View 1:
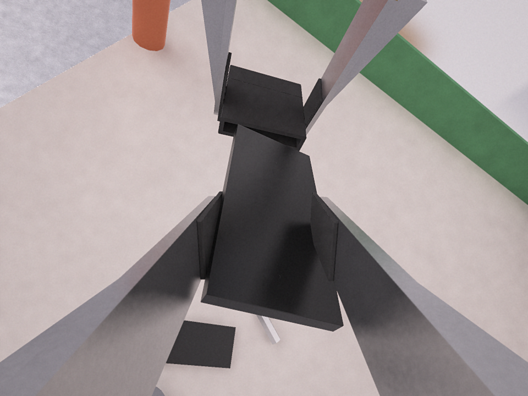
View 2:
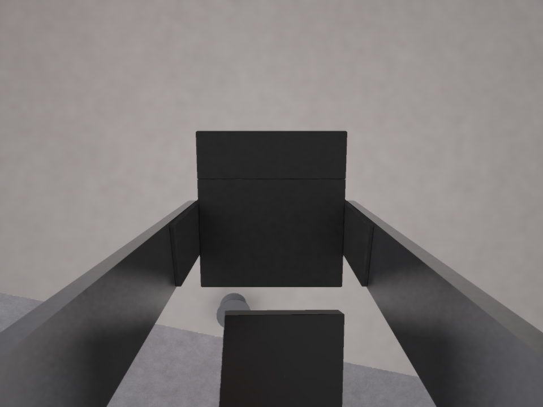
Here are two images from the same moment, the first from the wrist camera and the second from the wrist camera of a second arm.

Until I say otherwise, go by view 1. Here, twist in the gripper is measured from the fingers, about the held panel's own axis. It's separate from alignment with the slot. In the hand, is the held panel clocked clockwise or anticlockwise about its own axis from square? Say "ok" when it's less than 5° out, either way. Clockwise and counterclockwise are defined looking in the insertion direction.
Clockwise
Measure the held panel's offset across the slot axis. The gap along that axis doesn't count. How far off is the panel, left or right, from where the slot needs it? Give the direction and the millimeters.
6.5 mm right
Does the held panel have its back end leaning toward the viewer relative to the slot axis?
Yes
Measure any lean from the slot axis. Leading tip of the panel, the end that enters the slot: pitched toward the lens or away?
Away
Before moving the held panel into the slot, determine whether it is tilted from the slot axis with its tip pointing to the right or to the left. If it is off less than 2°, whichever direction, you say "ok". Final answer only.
ok
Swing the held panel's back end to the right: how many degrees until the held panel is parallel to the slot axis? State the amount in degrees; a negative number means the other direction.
0
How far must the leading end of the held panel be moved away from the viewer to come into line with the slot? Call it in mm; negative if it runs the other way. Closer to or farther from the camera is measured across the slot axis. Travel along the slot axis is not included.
+3.1
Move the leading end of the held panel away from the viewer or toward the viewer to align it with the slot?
Away
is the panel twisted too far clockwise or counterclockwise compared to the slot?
clockwise
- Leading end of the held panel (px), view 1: (273, 144)
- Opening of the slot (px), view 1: (262, 135)
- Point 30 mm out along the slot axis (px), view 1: (261, 172)
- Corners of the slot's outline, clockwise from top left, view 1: (224, 121), (301, 139), (296, 147), (222, 131)
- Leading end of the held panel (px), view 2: (285, 312)
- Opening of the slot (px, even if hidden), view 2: (271, 280)
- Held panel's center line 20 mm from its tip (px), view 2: (283, 365)
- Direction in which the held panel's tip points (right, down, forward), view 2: [0.05, -0.99, 0.09]
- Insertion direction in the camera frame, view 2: [0.00, -0.99, -0.12]
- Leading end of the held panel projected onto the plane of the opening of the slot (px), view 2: (285, 285)
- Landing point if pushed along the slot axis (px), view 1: (273, 131)
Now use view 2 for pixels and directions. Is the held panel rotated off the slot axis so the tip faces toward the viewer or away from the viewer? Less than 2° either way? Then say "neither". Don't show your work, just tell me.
Away
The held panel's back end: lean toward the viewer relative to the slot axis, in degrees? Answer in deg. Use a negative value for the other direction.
+12
